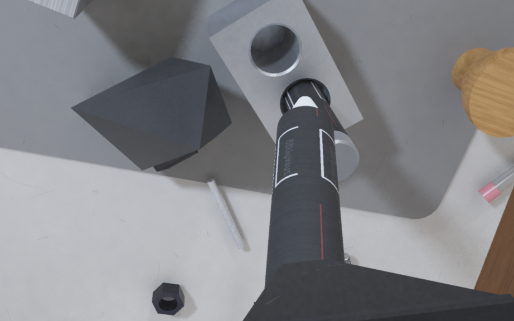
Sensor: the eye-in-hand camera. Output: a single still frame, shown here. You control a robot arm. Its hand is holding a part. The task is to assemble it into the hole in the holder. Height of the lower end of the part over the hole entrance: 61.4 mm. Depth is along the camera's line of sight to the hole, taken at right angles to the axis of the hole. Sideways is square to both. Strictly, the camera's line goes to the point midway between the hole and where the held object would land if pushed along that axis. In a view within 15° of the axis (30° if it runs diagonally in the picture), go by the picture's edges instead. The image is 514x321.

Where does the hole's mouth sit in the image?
(275, 50)

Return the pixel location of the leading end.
(305, 95)

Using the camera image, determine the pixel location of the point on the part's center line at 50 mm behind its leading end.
(305, 180)

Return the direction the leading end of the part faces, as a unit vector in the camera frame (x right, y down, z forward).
[0.09, -0.59, 0.80]

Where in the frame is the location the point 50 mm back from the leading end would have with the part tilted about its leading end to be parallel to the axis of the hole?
(338, 156)

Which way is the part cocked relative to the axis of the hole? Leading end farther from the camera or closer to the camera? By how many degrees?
Closer, 3°

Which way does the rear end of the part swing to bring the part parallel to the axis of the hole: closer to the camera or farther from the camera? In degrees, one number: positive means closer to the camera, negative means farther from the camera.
+3

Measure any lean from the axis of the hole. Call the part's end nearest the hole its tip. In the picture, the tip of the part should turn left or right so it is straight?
left

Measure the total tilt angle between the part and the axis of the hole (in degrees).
14°
